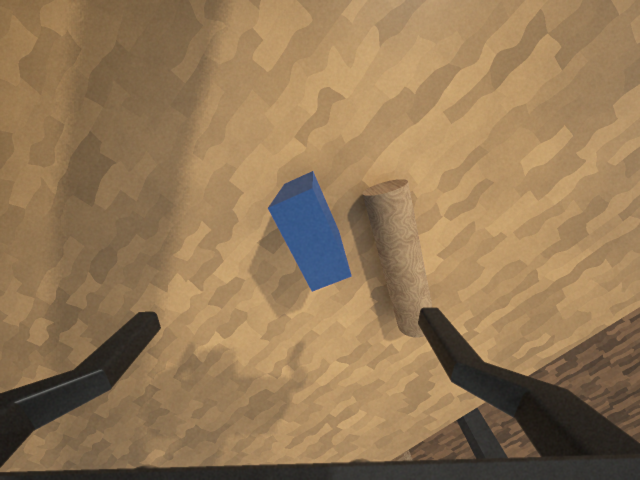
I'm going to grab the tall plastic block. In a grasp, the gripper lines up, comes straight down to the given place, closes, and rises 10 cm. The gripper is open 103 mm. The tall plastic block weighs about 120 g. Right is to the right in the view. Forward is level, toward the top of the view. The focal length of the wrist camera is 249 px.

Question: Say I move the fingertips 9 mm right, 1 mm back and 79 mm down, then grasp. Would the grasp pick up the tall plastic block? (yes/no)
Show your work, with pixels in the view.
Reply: Open fingertips: [238, 244] and [387, 243]
Their height above the table: 60 mm
Way in: clear.
The fingers overlap it by 24 mm from their tips.
Width at the pads: 31 mm
Once gripped, the pads press on it about 20° from head-on.
Weight: about 120 g
Center of mass: [312, 222], 11 mm horizontally from the middle of where it's gripped
The pads can hold that.
Answer: yes
